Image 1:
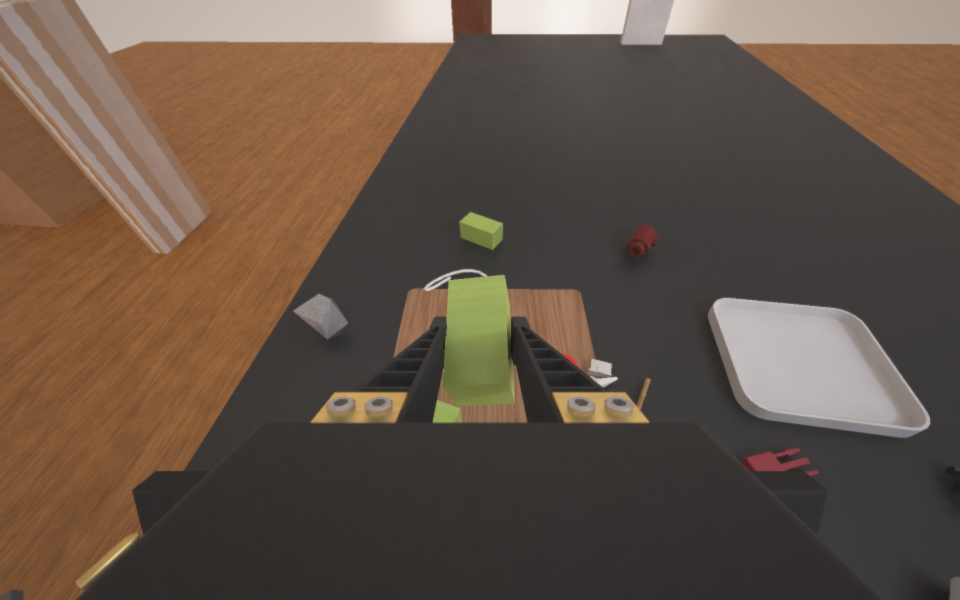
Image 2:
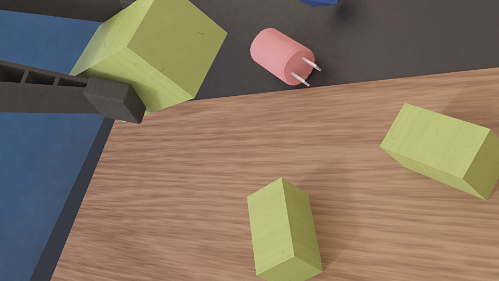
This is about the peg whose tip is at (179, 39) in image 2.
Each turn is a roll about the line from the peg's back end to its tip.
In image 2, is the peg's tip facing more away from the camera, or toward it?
toward

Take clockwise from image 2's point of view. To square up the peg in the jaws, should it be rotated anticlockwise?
yes
